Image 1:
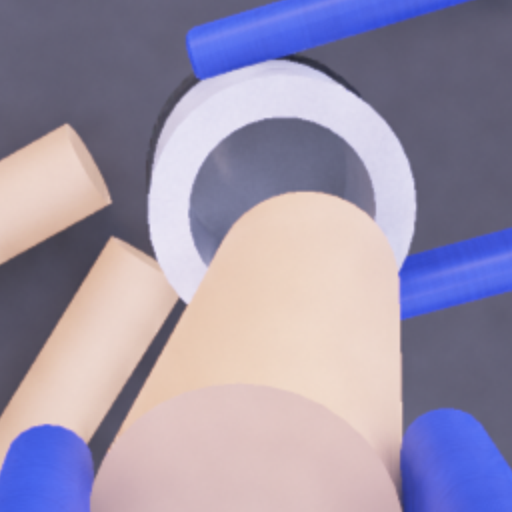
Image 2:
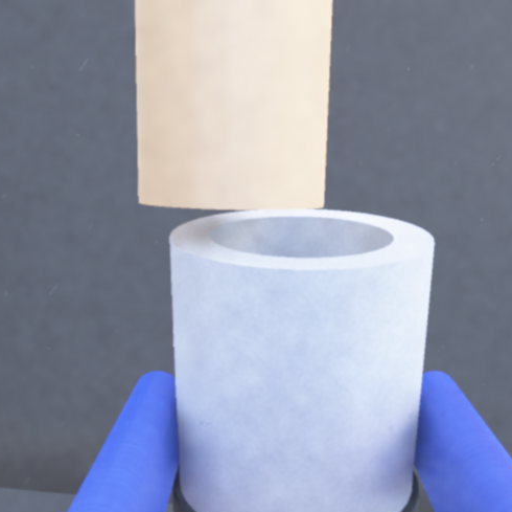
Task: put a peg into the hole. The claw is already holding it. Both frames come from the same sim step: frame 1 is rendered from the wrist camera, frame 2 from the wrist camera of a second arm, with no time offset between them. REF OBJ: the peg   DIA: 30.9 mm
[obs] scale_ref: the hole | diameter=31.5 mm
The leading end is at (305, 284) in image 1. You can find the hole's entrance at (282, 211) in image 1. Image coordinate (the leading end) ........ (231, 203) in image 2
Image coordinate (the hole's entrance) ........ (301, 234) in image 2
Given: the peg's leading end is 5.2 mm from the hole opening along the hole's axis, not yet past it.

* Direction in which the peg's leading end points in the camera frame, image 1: [0.13, -0.30, 0.94]
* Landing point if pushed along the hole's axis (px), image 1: (302, 278)
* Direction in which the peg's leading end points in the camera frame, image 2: [-0.02, 0.96, 0.26]
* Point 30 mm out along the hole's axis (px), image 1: (295, 242)
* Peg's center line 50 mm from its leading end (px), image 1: (285, 365)
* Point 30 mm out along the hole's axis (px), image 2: (306, 44)
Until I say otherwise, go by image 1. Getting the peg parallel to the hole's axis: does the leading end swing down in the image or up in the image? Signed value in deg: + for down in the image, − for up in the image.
1
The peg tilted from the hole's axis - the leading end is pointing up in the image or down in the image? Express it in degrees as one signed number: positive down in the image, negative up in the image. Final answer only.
-1
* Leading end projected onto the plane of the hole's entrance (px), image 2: (231, 234)
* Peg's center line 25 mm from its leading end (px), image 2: (233, 43)
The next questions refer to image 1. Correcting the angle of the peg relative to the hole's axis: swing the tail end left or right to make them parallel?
Right
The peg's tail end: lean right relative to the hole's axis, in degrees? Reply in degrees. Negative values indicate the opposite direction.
-8
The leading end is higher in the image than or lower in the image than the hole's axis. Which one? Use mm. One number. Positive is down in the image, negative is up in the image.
11.3
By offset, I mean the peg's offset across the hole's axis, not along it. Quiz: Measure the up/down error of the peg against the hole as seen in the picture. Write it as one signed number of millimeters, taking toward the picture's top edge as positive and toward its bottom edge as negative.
-11.3 mm
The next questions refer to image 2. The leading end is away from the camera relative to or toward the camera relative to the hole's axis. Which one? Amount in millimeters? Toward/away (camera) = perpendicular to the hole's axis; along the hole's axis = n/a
Toward, 0.3 mm
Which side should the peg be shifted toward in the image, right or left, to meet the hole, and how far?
Right, 11.9 mm
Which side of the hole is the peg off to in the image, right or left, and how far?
Left, 11.9 mm
